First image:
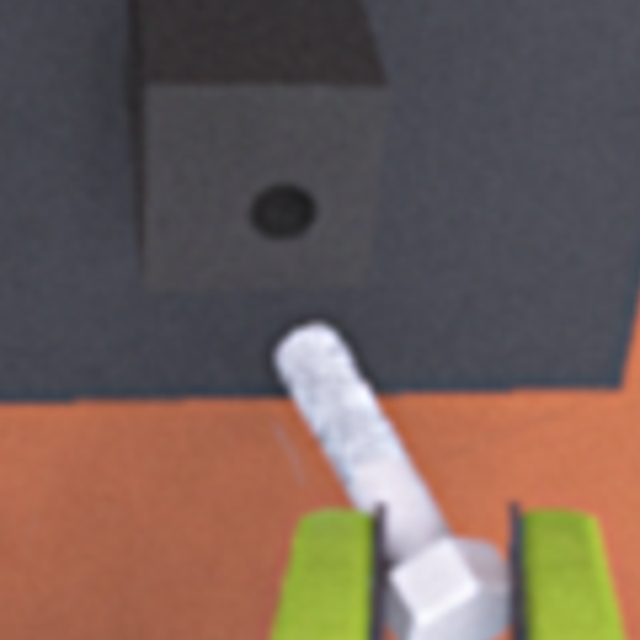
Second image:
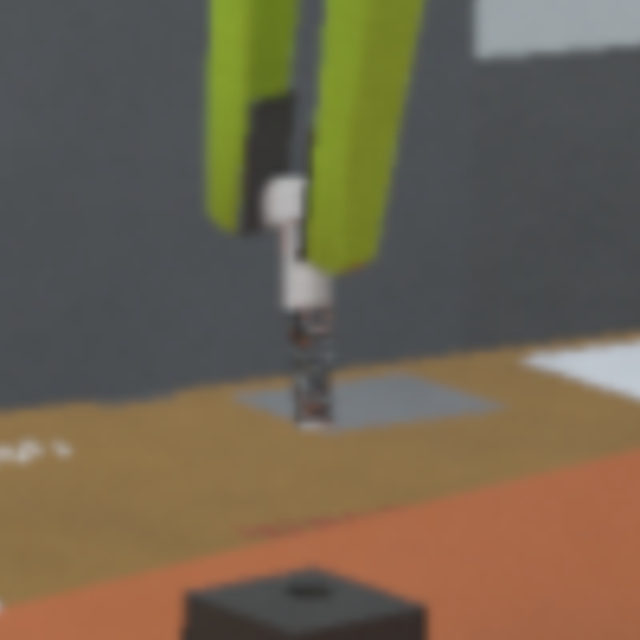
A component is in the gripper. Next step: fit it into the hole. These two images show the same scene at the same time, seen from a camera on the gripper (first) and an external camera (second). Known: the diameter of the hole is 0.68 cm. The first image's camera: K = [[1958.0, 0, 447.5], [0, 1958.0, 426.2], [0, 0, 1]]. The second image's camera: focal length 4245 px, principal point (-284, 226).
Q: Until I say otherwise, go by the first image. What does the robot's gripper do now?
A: Swing the component's rear end 15 degrees to the left and 12 degrees nearer to the camera, pivoting on its tip. Then guide it straight in.
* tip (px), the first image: (306, 350)
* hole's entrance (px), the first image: (283, 212)
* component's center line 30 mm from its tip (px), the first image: (450, 601)
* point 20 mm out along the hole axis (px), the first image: (307, 335)
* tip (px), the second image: (315, 428)
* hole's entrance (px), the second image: (309, 592)
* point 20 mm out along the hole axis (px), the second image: (314, 446)
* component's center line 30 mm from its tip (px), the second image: (302, 203)
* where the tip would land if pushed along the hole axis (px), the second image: (309, 593)
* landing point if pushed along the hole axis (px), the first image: (279, 209)
